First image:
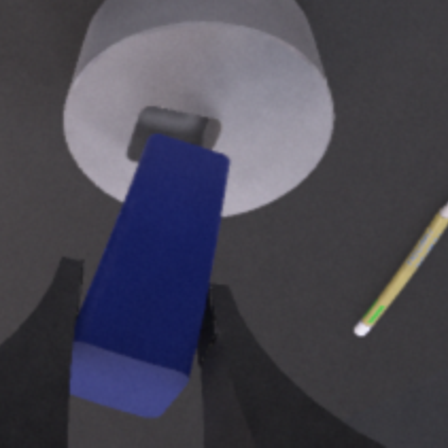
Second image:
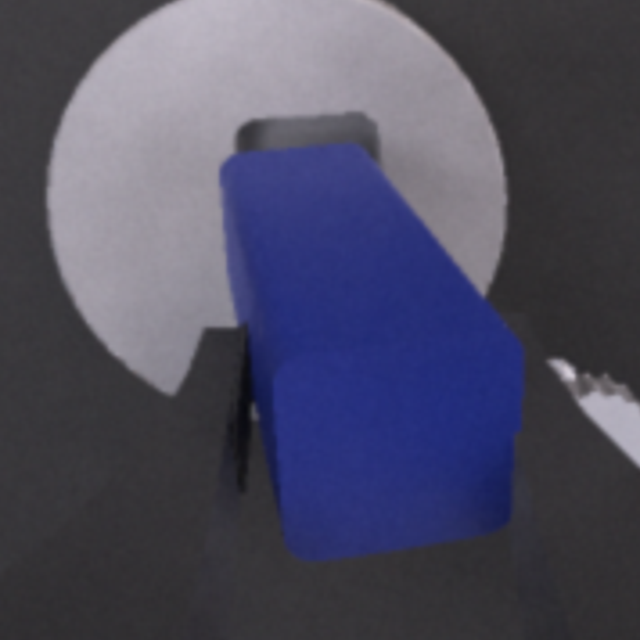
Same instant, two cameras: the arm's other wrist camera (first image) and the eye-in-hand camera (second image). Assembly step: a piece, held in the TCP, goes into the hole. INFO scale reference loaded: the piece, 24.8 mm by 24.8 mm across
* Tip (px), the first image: (179, 174)
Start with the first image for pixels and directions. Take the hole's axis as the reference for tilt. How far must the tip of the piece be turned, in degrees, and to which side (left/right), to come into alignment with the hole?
7.9 degrees, left
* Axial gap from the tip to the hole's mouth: 15.4 mm
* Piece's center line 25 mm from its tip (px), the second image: (322, 274)
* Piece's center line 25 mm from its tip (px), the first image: (163, 231)
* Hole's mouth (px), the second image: (309, 187)
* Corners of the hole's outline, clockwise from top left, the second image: (233, 122), (376, 112), (384, 250), (244, 259)
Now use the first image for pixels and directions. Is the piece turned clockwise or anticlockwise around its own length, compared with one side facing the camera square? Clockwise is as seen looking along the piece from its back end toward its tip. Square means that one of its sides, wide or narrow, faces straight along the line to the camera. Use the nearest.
Clockwise
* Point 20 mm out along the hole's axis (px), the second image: (308, 217)
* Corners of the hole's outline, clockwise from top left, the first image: (143, 104), (225, 121), (200, 176), (124, 160)
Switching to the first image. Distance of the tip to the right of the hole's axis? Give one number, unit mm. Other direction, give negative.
2.3
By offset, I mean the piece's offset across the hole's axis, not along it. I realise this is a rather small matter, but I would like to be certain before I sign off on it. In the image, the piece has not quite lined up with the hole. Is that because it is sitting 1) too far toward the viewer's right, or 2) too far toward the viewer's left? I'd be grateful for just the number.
1
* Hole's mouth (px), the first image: (173, 142)
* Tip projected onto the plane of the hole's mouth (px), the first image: (180, 139)
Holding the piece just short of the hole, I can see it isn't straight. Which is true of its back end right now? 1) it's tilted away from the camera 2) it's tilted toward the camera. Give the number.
2
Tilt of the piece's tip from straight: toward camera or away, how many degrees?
Away, 5.6°
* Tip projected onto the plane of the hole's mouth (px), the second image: (299, 196)
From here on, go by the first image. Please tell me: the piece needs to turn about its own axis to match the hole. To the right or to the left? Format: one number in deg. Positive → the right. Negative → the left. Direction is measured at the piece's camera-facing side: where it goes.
-0.7
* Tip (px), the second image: (298, 219)
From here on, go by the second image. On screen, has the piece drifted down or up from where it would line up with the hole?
Down
